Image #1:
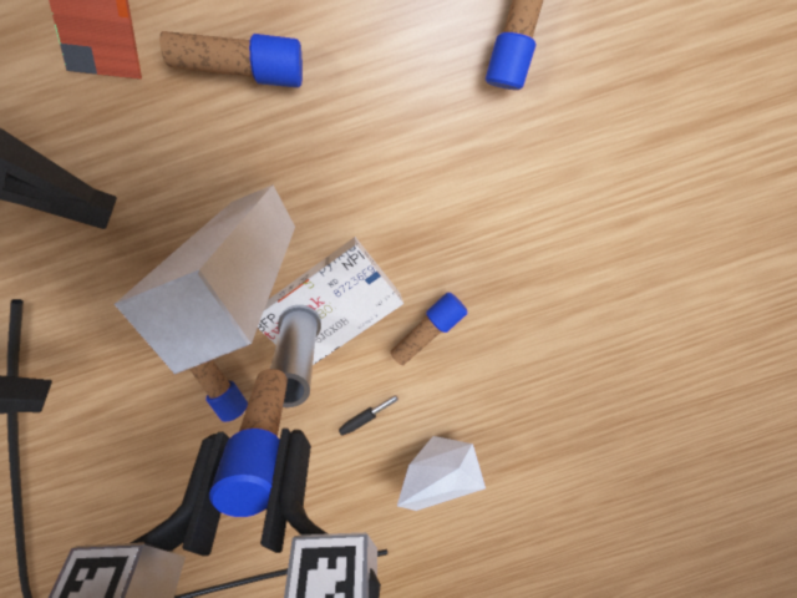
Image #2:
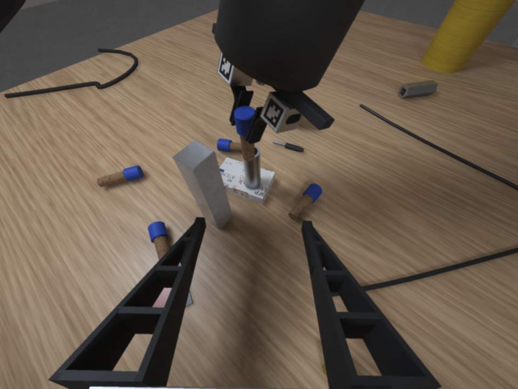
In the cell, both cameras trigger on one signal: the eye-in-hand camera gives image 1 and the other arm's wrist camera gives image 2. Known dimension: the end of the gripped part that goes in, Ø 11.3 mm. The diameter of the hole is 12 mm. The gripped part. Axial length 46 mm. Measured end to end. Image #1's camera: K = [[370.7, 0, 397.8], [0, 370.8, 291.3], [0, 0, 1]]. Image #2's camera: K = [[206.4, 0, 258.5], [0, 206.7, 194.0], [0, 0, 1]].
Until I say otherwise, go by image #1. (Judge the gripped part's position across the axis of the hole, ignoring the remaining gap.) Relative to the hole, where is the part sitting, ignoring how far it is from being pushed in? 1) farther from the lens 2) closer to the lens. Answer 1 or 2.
2
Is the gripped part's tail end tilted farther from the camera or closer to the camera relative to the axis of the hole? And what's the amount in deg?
0°
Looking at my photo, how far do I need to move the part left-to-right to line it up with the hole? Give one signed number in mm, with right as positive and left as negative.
+6 mm
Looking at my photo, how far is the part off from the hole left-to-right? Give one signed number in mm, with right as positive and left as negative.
-6 mm
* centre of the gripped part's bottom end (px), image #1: [271, 380]
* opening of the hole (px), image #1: [287, 390]
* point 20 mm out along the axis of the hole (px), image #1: [279, 432]
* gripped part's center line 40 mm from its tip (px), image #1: [247, 478]
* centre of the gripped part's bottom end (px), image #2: [248, 156]
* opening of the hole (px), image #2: [251, 151]
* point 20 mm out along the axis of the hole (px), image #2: [250, 133]
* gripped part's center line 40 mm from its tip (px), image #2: [245, 118]
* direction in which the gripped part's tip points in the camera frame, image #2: [0.02, 0.54, 0.84]
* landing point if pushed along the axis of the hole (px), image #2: [248, 157]
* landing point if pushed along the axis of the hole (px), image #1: [271, 380]
